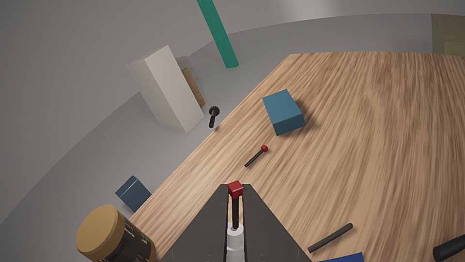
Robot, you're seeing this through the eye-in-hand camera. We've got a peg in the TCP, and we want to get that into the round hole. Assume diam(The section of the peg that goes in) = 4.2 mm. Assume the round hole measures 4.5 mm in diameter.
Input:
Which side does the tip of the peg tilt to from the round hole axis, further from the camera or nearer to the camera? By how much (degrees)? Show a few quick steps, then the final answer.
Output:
Tip at (235, 226)
30 mm back along its center line: (235, 195)
If it were straight, that would be at (235, 190)
The difference has a component of 4.7 px nearer to the camera
At about 1.13 px/mm, that's 4.7 / 1.13 = 4.2 mm
Its tail end leans asin(4.2 / 30) = 8° that way, so its tip points further from the camera
Final answer: Further, 8°

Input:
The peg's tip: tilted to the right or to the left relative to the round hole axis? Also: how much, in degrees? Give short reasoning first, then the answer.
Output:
Tip at (235, 226)
30 mm back along its center line: (235, 195)
If it were straight, that would be at (235, 190)
The difference has a component of 0.1 px to the left
At about 1.81 px/mm, that's 0.1 / 1.81 = 0.1 mm
Its tail end leans asin(0.1 / 30) = 0° that way
Final answer: 0°

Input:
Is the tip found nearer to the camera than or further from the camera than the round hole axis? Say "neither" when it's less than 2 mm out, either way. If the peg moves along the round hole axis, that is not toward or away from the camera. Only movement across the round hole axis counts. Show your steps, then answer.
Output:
Tip at (235, 226), round hole at (234, 228)
Gap along the axis ≈ 5.1 mm
Pushed straight in, it lands at (235, 232)
Its miss has a component of 3.5 px nearer to the camera
Scale that way ≈ 1.11 px/mm
Offset = 3.5 / 1.11 = 3.2 mm
Final answer: Nearer

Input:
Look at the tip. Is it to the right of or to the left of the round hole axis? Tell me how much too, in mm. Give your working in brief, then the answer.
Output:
Tip at (235, 226), round hole at (234, 228)
Gap along the axis ≈ 5.1 mm
Pushed straight in, it lands at (235, 232)
Its miss has a component of 1.5 px to the right
Scale that way ≈ 1.53 px/mm
Offset = 1.5 / 1.53 = 1.0 mm
Final answer: Right, 1.0 mm
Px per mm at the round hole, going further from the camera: 1.1
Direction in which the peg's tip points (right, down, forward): [0.00, 0.85, 0.52]
